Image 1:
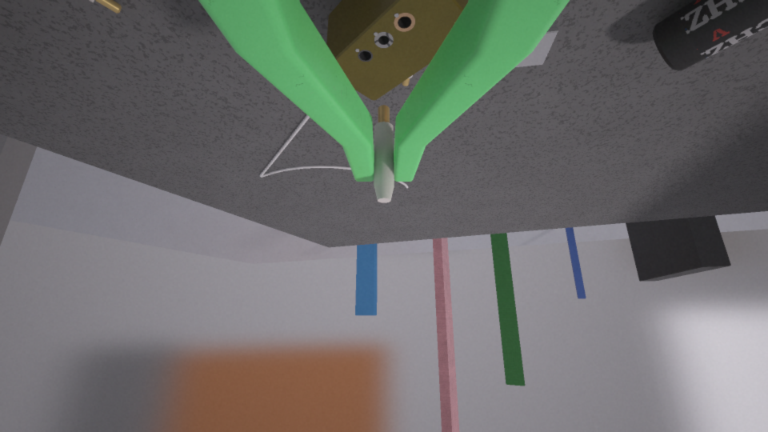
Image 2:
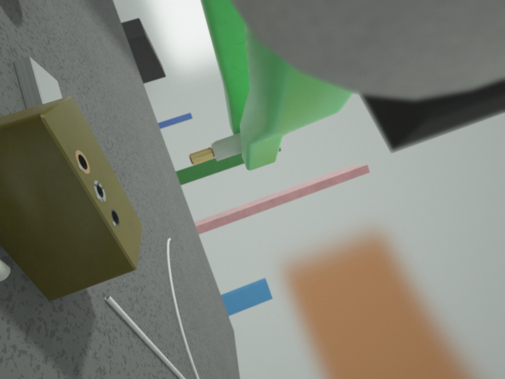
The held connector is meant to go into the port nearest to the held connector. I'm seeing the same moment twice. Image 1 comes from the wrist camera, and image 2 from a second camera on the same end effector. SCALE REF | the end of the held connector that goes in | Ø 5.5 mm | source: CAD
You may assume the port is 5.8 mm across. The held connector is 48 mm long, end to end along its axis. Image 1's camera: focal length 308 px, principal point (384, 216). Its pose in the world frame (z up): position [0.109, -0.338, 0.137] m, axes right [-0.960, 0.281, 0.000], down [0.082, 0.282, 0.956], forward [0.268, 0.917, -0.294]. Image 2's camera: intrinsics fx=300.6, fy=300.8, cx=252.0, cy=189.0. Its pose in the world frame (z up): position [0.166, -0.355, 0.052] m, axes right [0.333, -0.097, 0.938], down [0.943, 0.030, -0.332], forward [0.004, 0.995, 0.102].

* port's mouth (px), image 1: (383, 40)
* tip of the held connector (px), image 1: (383, 107)
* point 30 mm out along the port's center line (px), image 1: (383, 88)
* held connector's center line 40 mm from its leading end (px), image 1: (384, 184)
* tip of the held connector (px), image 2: (190, 160)
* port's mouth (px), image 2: (99, 191)
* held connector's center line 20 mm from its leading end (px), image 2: (232, 145)
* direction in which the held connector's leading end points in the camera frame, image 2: [-0.94, 0.34, -0.09]
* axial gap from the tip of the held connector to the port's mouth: 41.7 mm
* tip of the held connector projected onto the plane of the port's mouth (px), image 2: (99, 190)
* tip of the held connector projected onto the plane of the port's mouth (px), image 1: (383, 38)

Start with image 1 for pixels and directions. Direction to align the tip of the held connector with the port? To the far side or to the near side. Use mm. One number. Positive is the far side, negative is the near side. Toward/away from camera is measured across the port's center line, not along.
+0.8

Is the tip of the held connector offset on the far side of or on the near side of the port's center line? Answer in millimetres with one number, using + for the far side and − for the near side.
-0.8

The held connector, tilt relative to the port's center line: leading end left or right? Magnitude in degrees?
0 degrees

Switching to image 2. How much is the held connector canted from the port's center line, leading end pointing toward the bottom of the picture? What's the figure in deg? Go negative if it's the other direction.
+1
